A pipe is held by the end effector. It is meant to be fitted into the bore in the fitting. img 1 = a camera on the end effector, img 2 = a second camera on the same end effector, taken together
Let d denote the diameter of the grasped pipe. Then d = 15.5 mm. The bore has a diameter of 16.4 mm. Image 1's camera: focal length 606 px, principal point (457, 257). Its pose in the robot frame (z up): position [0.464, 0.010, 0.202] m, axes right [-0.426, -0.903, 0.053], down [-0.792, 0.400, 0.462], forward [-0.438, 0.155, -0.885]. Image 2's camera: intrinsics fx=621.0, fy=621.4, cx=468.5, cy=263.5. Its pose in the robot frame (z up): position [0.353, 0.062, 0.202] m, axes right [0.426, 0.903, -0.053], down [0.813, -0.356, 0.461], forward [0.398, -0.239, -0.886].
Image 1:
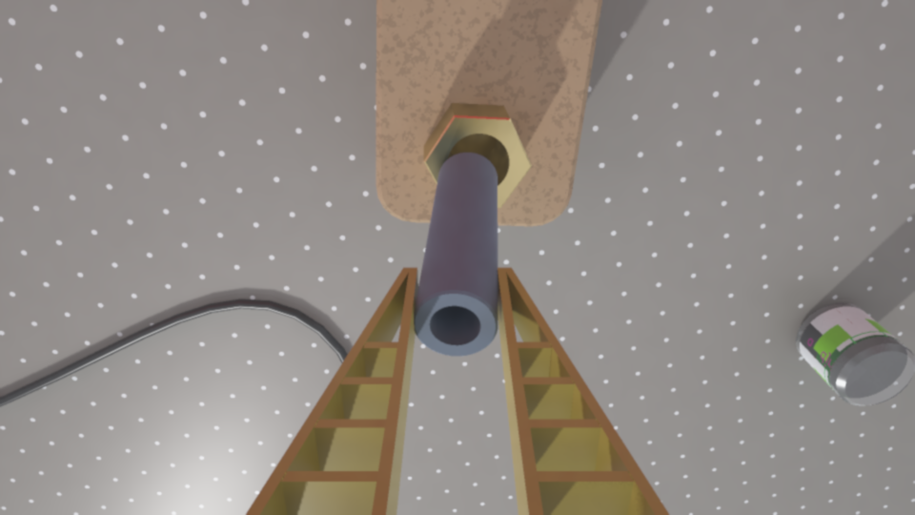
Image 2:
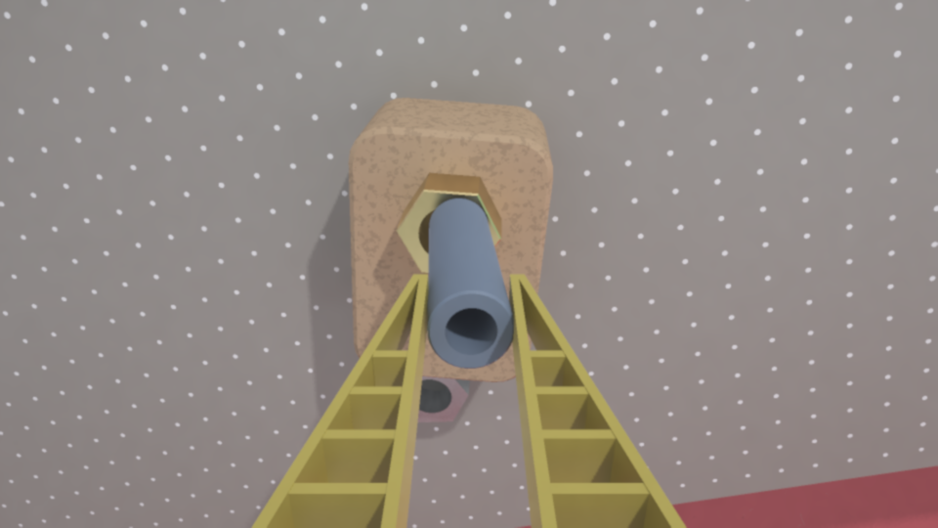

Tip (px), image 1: (467, 179)
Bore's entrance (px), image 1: (478, 164)
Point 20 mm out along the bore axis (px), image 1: (485, 192)
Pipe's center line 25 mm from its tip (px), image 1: (463, 229)
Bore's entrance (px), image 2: (448, 235)
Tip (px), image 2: (458, 226)
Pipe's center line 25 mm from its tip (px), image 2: (462, 261)
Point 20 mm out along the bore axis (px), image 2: (441, 270)
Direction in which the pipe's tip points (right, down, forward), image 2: [-0.05, -0.37, 0.93]
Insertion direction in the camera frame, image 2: [0.05, -0.46, 0.89]
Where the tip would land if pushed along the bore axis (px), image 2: (459, 223)
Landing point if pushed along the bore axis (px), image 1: (467, 177)
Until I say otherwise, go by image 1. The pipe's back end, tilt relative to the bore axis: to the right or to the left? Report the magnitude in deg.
7 degrees left
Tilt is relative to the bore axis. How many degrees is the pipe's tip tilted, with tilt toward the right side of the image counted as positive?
7°
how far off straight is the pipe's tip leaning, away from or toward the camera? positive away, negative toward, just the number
-5°
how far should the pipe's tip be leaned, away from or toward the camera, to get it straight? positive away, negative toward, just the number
+5°
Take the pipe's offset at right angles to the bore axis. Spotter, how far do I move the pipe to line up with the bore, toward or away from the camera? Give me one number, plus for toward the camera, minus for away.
+2.8 mm
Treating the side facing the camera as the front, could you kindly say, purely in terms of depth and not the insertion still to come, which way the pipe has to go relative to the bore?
Toward the front
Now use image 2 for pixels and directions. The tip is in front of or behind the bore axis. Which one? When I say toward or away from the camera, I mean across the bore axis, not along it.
In front
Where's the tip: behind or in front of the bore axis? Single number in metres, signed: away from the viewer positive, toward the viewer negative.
-0.0040
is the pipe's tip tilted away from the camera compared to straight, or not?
yes
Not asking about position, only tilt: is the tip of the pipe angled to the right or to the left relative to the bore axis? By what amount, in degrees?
5 degrees left
